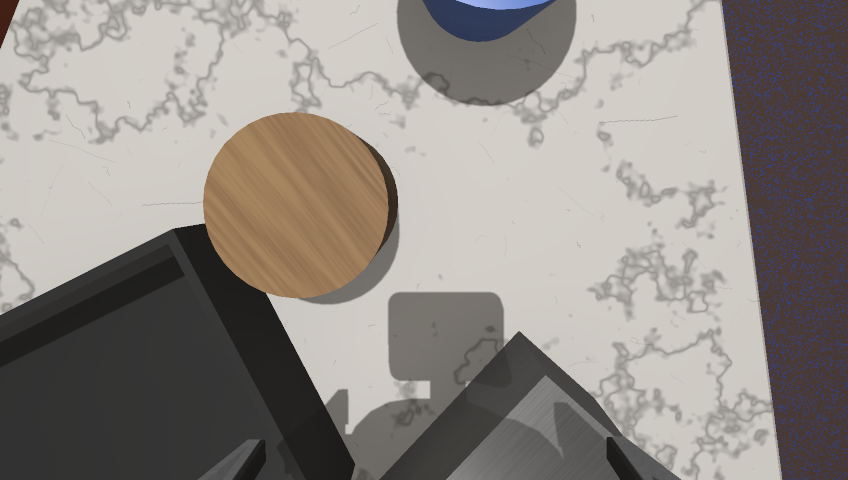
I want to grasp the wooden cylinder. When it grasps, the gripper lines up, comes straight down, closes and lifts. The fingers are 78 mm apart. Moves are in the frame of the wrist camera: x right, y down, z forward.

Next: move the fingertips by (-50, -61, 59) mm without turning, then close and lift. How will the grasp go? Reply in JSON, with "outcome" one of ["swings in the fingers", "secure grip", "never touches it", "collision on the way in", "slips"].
{"outcome": "never touches it"}

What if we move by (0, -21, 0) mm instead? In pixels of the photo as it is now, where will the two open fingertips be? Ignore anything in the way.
(265, 357) and (606, 354)

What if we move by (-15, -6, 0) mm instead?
(201, 422) and (540, 419)

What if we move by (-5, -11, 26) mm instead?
(273, 376) and (557, 373)

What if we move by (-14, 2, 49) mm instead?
(263, 400) and (511, 397)

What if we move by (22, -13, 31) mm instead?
(374, 362) and (650, 359)

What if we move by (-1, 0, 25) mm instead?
(286, 417) and (573, 414)
